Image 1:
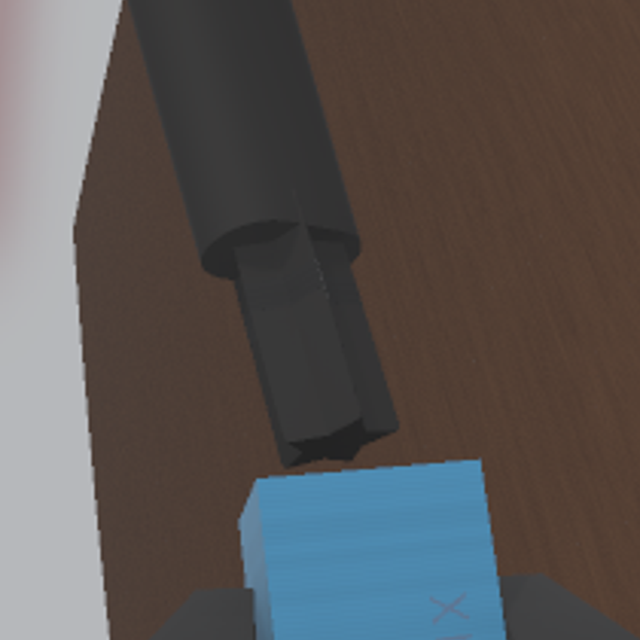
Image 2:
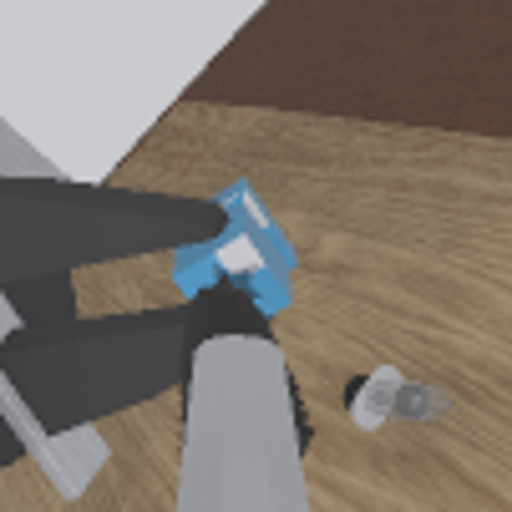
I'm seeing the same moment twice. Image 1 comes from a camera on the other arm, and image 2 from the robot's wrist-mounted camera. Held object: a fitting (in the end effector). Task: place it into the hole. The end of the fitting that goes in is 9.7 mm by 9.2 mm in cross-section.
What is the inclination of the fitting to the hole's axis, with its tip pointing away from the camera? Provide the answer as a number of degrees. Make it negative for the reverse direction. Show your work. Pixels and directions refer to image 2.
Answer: If it were straight, the fitting would be seen about 24° from end-on
It's seen about 14° from end-on
Its rear end leans 24 - 14 = 10° nearer to the camera, so its tip points further from the camera
So: +10
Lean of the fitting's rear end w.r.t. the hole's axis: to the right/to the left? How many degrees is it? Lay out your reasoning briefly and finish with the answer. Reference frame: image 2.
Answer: Tip at x=222, y=298
20 mm back along its center line: x=227, y=326
If it were straight, that would be at x=222, y=347
The difference has a component of 5.2 px to the right
At about 6.11 px/mm, that's 5.2 / 6.11 = 0.9 mm
Its rear end leans asin(0.9 / 20) = 3° that way, so its tip points to the left
So: Right, 3 degrees
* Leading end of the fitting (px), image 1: x=336, y=445
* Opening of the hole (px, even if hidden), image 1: x=352, y=492
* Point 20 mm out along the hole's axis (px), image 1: x=321, y=249
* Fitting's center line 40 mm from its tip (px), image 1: x=220, y=36
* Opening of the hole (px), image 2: x=233, y=290
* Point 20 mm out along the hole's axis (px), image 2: x=233, y=337
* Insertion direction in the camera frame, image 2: [-0.03, -0.46, 0.89]
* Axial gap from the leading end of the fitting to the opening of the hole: 3.4 mm
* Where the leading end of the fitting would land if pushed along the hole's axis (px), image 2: x=222, y=290
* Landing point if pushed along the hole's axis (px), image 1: x=342, y=489
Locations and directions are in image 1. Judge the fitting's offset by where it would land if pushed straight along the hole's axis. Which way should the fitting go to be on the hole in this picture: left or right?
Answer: right
